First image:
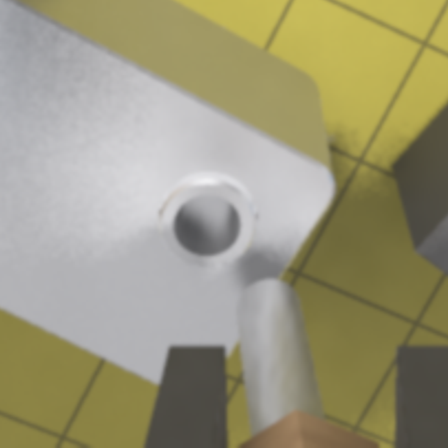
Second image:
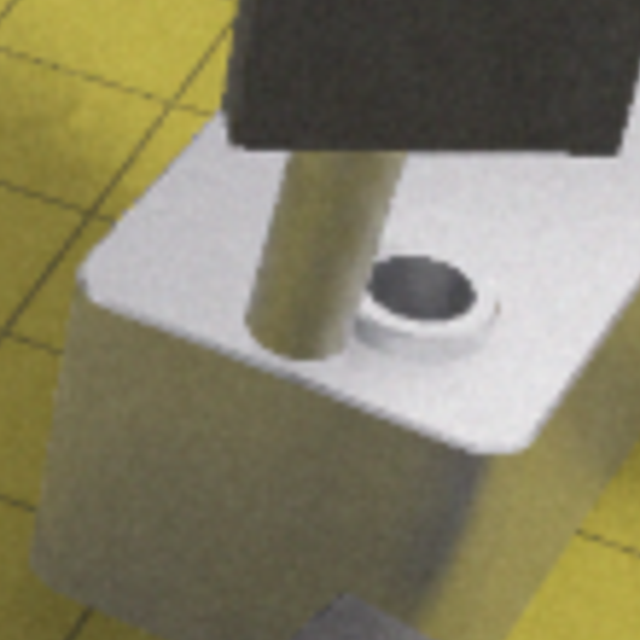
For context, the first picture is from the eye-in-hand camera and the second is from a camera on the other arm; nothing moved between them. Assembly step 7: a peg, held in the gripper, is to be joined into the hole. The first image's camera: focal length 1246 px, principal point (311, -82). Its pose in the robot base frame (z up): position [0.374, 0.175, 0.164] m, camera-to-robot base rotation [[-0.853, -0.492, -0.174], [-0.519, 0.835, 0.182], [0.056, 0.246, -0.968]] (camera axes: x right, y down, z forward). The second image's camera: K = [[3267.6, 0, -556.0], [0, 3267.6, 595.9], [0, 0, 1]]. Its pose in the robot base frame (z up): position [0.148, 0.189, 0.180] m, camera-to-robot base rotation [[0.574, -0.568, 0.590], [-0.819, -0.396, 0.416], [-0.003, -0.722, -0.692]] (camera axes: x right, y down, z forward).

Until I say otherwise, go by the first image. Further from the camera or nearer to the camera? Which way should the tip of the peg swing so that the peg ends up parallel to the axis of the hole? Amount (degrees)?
2° nearer

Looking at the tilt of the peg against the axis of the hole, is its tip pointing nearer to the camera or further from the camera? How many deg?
2° further

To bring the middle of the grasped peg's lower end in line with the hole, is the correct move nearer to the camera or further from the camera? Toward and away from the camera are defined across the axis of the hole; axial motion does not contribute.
nearer

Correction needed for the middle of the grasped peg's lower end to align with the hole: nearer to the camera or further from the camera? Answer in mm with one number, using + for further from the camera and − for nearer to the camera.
-9.9
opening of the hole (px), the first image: (207, 225)
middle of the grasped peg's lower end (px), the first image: (268, 308)
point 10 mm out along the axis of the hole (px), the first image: (205, 270)
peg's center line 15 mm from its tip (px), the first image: (280, 382)
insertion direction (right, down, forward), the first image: [-0.06, -0.25, 0.97]
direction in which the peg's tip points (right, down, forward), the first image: [-0.12, -0.22, 0.97]
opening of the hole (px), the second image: (420, 288)
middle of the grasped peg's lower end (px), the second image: (298, 324)
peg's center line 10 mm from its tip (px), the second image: (329, 217)
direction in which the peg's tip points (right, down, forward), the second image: [-0.02, 0.67, 0.74]
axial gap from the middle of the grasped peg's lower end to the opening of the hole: 1.8 mm
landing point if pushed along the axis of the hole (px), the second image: (293, 344)
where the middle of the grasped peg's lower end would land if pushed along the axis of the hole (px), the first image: (267, 300)
